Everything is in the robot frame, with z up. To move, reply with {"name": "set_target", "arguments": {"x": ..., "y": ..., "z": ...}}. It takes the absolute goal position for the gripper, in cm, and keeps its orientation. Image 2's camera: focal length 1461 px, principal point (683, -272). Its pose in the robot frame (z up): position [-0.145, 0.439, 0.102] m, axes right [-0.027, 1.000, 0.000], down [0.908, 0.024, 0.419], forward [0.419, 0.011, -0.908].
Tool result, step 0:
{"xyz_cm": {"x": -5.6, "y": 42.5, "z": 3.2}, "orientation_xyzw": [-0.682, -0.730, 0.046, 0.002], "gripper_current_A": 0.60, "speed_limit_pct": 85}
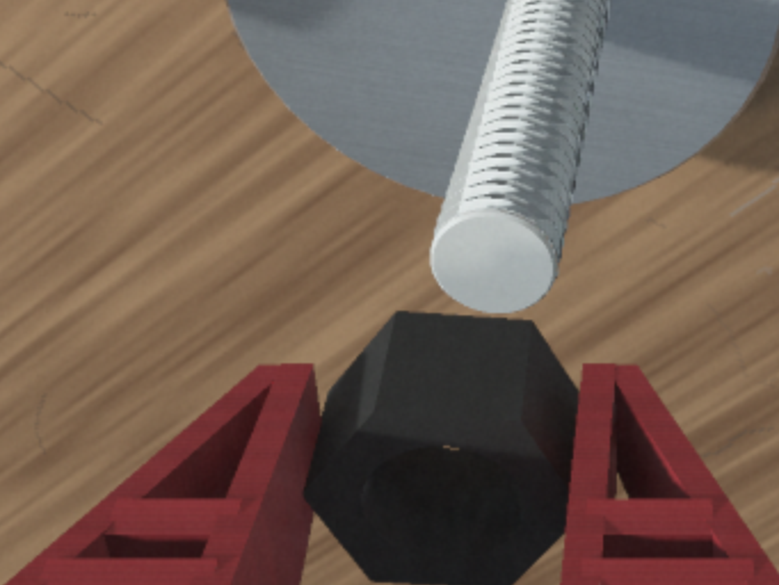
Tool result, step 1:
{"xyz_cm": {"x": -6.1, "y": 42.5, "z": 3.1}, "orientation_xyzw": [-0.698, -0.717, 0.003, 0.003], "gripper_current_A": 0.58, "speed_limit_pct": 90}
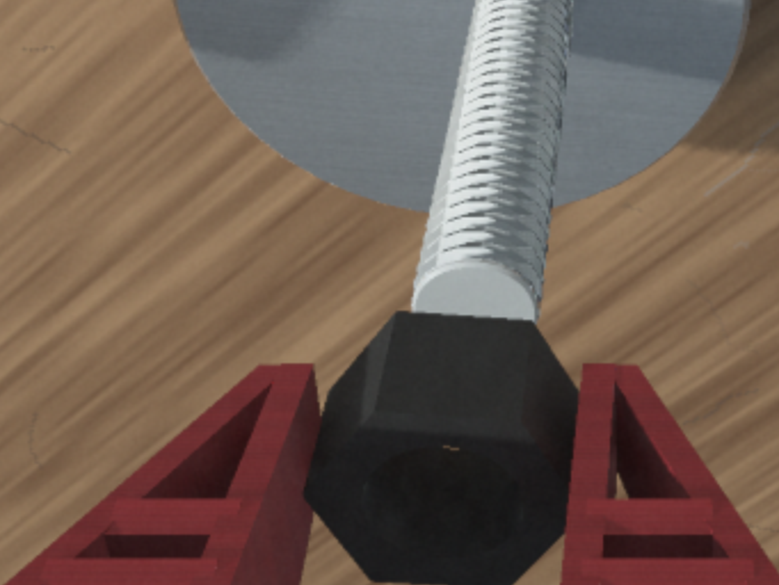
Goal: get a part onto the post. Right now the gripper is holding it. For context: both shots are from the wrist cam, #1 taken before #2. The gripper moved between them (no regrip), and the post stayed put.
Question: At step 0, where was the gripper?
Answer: {"x": -5.6, "y": 42.5, "z": 3.2}

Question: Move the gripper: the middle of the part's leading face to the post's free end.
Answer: {"name": "set_target", "arguments": {"x": -6.1, "y": 42.5, "z": 2.3}}

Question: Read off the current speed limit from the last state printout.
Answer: 90%
